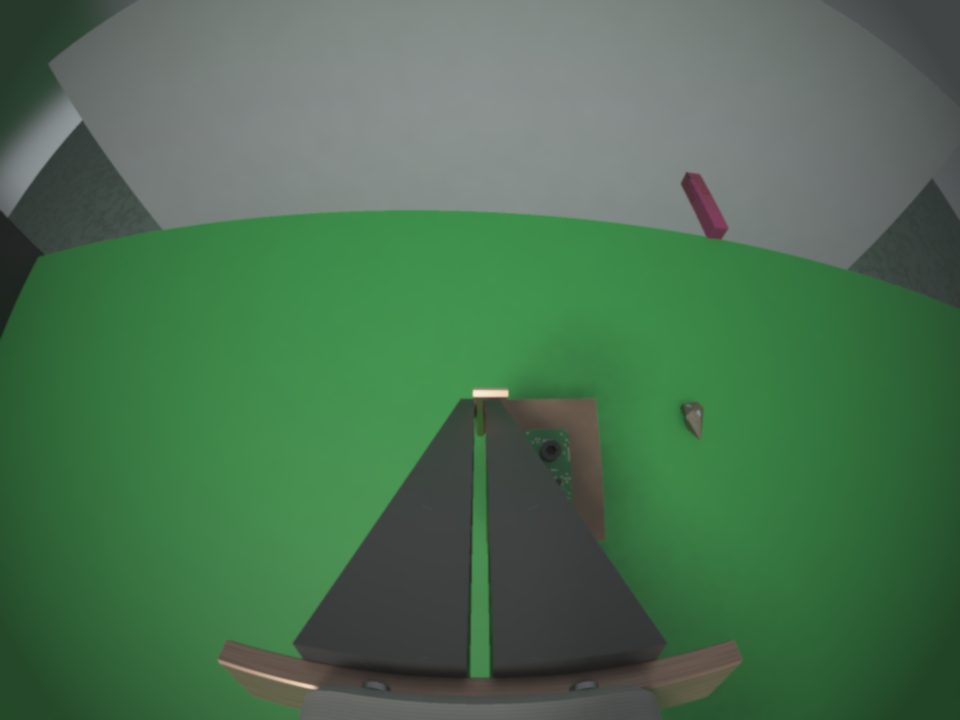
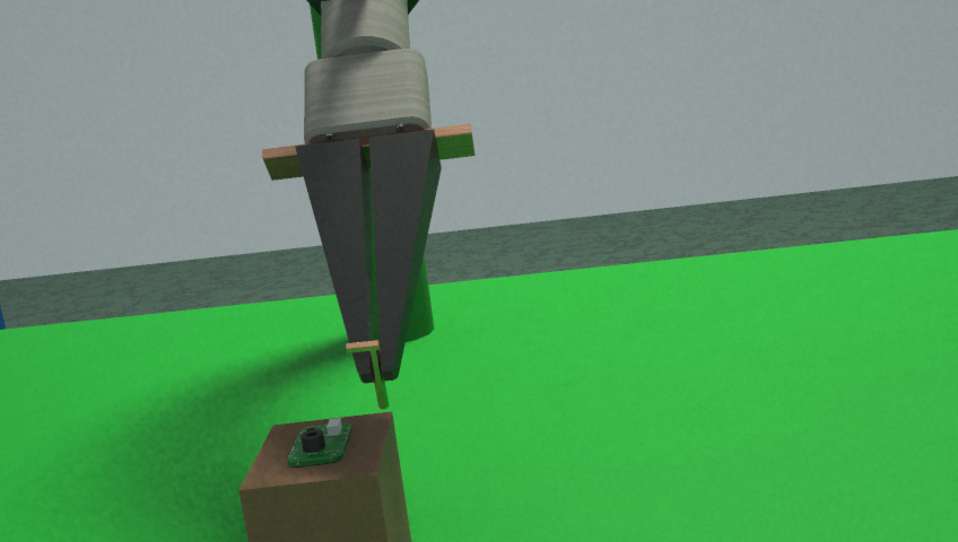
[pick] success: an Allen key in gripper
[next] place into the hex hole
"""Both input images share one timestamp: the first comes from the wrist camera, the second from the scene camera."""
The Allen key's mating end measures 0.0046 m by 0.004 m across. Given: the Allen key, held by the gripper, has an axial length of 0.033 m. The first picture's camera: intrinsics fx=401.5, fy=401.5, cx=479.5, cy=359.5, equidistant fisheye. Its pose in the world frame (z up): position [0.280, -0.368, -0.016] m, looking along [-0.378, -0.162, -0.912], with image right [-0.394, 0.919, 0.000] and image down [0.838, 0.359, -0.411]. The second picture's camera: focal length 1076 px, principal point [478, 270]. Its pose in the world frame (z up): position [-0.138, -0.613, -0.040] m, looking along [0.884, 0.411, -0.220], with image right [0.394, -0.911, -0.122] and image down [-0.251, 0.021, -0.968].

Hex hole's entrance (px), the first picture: [551, 449]
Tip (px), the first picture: [480, 432]
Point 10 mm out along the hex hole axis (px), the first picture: [555, 445]
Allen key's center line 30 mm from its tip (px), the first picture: [479, 395]
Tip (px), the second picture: [383, 407]
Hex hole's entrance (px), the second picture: [311, 434]
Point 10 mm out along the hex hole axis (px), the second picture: [308, 412]
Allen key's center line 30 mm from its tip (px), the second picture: [373, 348]
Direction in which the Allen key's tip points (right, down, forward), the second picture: [0.10, 0.88, 0.47]
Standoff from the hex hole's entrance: 10.8 mm
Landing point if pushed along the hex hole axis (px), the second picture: [387, 430]
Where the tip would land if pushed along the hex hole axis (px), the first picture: [480, 438]
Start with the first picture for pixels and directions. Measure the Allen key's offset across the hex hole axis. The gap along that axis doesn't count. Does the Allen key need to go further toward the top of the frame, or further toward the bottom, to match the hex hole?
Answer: Further toward the bottom
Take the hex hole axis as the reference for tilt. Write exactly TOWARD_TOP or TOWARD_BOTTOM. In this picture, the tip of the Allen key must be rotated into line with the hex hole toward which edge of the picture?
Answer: TOWARD_TOP
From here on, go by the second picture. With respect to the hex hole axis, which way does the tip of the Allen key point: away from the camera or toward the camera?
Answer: Away
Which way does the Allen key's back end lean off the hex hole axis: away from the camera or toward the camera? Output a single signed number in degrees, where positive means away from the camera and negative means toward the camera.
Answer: -15.0
